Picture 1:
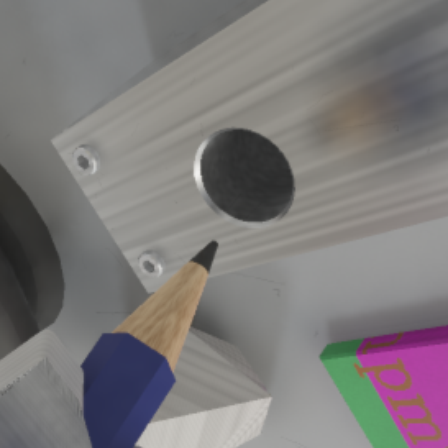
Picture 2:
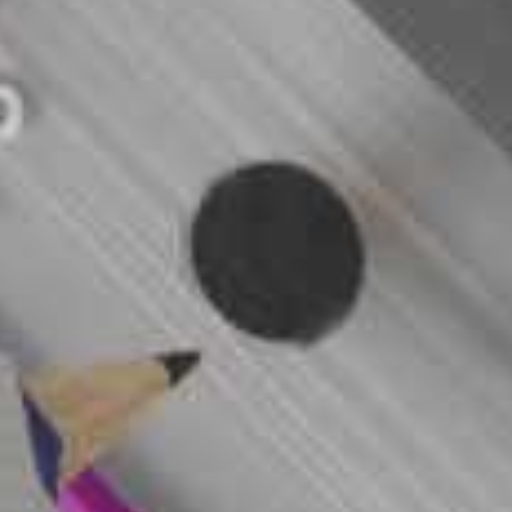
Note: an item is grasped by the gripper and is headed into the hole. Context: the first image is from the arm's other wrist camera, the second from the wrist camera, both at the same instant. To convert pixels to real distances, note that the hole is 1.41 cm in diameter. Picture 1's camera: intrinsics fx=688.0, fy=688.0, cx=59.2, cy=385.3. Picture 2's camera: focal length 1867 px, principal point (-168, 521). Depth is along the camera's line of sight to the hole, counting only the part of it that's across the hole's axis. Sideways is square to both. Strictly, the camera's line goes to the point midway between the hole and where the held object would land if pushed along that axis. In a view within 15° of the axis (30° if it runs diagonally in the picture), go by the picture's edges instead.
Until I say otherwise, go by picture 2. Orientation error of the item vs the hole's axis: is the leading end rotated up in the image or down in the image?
Up

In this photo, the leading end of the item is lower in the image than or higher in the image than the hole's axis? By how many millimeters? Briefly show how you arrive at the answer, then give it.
Leading end at (196, 356), hole at (270, 256)
Gap along the axis ≈ 14.0 mm
Pushed straight in, it lands at (279, 301)
Its miss has a component of 42.6 px down in the image
Scale that way ≈ 12.45 px/mm
Offset = 42.6 / 12.45 = 3.4 mm
Answer: Lower, 3.4 mm

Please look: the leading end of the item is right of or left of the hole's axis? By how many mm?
Right, 1.1 mm

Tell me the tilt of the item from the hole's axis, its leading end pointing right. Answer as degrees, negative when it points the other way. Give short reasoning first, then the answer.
Leading end at (196, 356)
10 mm back along its center line: (99, 402)
If it were straight, that would be at (129, 400)
The difference has a component of 33.1 px left
At about 13.39 px/mm, that's 33.1 / 13.39 = 2.5 mm
Its rear end leans asin(2.5 / 10) = 14° that way, so its leading end points right
Answer: 14
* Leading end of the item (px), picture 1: (214, 243)
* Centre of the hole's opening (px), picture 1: (242, 180)
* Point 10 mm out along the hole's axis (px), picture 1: (205, 218)
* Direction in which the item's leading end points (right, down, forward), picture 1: [0.55, -0.79, 0.26]
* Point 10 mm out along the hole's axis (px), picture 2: (211, 292)
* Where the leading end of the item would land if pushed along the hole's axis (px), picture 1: (266, 187)

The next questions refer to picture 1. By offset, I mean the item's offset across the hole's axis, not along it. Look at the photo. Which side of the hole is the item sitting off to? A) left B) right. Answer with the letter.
B

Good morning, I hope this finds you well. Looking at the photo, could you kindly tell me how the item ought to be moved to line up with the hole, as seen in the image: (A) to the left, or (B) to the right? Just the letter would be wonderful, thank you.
A
